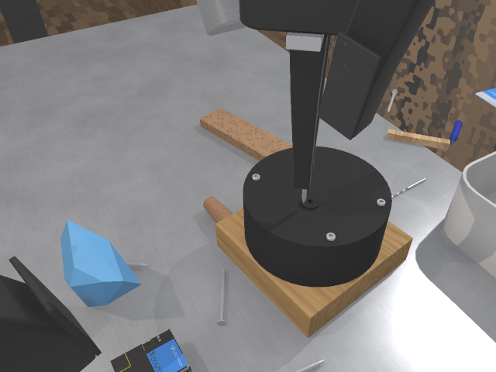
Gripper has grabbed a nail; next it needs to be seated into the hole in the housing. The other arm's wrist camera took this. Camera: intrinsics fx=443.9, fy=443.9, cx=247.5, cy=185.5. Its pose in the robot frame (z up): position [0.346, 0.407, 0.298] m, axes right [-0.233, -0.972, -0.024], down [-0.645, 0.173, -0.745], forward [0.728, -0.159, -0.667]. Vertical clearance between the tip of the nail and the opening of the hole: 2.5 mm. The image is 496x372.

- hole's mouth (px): [310, 201]
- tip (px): [303, 202]
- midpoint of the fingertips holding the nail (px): [303, 176]
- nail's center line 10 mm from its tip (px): [304, 193]
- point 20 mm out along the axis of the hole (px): [312, 180]
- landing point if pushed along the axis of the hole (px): [303, 205]
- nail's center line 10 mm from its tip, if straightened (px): [304, 192]

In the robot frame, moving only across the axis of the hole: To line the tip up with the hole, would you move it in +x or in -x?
+x

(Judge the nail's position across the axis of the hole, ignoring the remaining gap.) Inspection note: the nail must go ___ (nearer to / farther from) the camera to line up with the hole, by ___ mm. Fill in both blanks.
Farther from, 5 mm

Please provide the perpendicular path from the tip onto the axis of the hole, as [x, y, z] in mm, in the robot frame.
[2.8, -6.1, 0.0]

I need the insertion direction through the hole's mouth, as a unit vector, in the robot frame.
[0.00, 0.00, -1.00]
